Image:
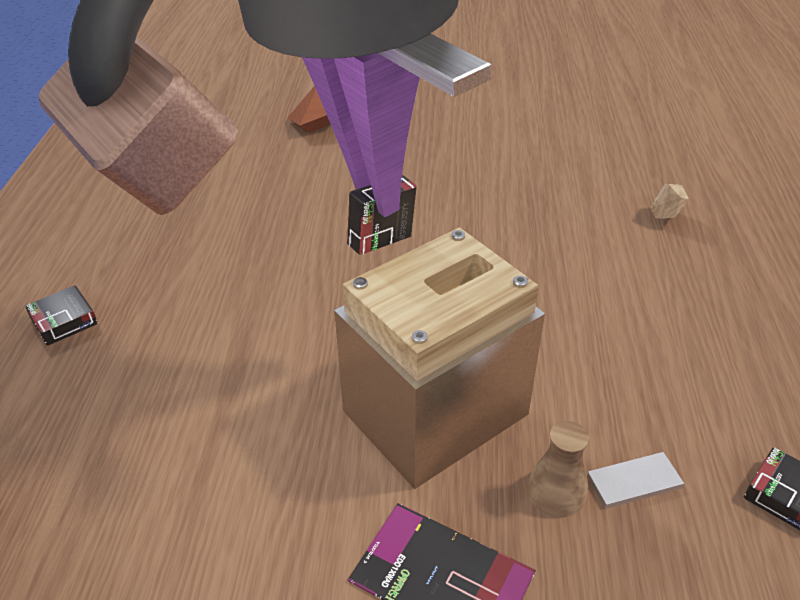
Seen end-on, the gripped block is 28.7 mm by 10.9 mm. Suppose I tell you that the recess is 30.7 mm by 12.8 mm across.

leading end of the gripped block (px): (379, 240)
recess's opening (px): (459, 273)
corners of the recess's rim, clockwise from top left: (421, 280), (476, 252), (496, 267), (440, 296)
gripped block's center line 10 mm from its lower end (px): (380, 221)
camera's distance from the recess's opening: 33.1 cm
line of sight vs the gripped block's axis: 55°
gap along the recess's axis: 1.5 mm
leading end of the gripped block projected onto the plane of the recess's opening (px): (379, 243)

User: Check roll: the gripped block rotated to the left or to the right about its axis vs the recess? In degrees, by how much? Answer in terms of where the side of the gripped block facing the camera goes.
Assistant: left, 1°

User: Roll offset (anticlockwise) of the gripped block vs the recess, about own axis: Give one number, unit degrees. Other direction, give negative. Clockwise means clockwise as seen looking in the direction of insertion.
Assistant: -1

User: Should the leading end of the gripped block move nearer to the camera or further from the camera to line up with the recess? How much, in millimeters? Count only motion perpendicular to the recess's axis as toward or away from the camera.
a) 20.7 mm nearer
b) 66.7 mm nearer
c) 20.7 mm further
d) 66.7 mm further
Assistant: a

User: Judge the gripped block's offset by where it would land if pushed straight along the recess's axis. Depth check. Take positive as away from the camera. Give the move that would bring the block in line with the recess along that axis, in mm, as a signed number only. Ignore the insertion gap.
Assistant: -20.7

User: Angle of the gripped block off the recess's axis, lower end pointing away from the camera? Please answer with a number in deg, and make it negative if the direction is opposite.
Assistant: -3

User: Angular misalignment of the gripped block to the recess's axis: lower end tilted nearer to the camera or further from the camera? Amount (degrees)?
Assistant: nearer, 3°
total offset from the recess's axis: 40.4 mm
